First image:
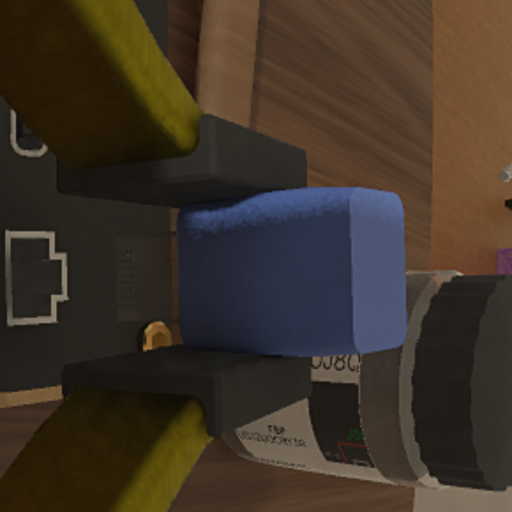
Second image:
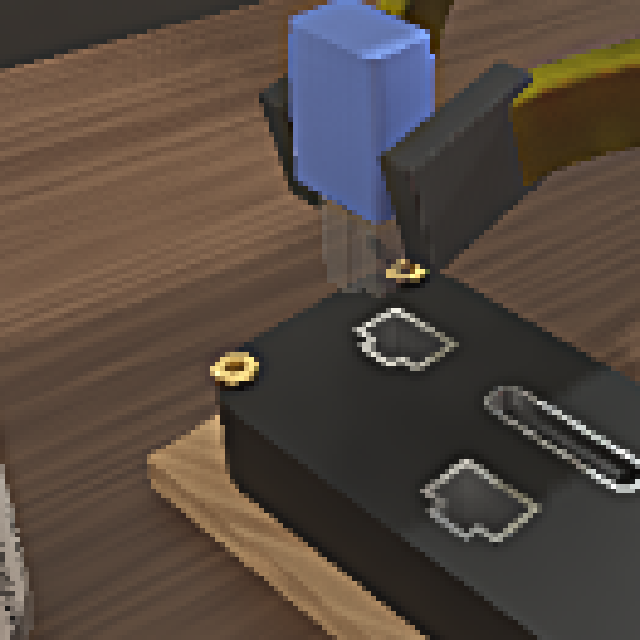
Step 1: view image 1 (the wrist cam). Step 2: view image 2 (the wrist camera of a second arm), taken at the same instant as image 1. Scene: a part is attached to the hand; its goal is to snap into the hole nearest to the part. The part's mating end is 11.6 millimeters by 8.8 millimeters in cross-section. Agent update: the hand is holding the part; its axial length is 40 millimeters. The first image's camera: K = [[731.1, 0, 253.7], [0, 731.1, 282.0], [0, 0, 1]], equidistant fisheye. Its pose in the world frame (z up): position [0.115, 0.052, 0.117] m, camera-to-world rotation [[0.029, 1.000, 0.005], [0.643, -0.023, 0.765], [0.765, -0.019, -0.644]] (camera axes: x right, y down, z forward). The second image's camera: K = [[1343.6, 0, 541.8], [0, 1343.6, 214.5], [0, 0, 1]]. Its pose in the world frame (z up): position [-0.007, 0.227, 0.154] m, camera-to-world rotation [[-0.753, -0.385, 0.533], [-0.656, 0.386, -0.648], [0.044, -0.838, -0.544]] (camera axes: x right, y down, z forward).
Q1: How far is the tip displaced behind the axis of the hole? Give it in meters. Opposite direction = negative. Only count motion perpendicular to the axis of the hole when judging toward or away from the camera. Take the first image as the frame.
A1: +0.0071

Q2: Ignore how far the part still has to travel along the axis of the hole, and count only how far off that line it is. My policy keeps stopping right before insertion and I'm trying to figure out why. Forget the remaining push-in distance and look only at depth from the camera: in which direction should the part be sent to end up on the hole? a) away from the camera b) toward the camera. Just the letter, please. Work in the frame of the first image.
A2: b

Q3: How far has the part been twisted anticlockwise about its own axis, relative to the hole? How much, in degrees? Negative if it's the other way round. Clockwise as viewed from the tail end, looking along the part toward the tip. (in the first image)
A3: 0

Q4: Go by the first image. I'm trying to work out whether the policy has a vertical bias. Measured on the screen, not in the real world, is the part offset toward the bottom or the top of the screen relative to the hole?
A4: Bottom

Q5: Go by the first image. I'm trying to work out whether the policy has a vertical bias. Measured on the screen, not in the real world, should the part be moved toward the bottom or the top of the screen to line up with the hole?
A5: Top

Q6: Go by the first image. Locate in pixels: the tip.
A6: [132, 278]

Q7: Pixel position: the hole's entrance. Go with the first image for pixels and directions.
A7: [31, 277]

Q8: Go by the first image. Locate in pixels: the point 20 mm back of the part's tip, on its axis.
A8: [239, 274]

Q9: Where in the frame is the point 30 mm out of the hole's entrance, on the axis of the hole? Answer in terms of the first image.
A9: [165, 271]

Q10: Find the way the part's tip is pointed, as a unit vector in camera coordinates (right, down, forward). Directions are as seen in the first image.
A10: [-0.76, 0.02, 0.64]

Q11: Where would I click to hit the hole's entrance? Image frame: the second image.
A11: [406, 338]

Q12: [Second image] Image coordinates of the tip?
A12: [367, 273]

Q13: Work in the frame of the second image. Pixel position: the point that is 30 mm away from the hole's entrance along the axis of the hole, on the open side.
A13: [403, 175]

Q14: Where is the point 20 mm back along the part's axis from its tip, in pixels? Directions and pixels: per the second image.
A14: [363, 157]

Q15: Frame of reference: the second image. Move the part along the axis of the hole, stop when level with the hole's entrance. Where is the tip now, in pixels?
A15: [369, 356]

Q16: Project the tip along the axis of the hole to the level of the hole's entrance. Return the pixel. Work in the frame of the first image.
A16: [68, 280]

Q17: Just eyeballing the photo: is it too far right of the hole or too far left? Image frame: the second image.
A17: It's too far left.

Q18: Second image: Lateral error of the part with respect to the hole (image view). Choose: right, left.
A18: Left

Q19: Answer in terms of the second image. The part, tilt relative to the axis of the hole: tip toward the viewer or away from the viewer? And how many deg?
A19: 0°
